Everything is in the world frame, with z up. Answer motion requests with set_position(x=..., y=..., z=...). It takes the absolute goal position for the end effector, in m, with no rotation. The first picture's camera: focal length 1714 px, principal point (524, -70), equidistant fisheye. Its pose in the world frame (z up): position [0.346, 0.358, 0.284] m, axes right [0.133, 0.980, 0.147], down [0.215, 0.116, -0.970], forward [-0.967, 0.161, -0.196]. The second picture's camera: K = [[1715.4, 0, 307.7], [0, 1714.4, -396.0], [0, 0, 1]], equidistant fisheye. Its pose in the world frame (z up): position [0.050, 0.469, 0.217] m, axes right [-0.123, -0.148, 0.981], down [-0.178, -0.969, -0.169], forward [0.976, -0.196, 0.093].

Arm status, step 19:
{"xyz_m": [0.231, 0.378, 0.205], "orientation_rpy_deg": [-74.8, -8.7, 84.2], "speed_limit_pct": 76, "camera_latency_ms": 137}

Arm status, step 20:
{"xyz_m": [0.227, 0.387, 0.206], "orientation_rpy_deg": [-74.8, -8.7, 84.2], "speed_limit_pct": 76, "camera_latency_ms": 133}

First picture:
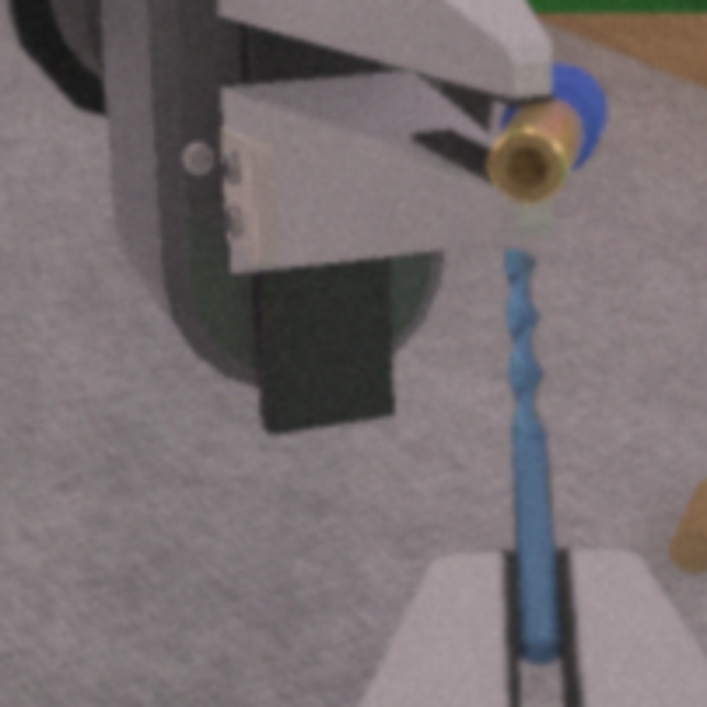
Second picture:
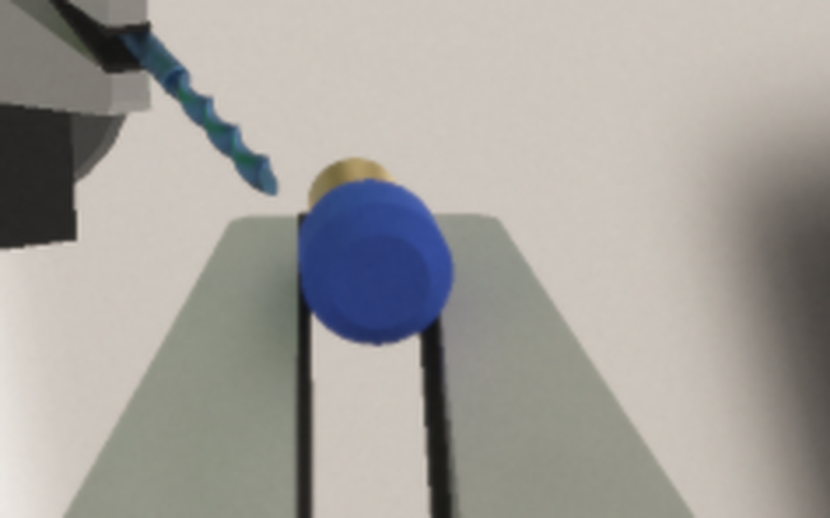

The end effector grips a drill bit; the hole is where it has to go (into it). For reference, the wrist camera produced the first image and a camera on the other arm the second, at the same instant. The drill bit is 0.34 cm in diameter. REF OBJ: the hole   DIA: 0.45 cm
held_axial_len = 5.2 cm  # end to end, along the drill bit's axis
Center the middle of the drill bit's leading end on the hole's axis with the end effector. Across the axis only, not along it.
set_position(x=0.226, y=0.386, z=0.213)
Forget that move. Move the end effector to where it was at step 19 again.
set_position(x=0.231, y=0.378, z=0.205)
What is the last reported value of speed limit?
76%
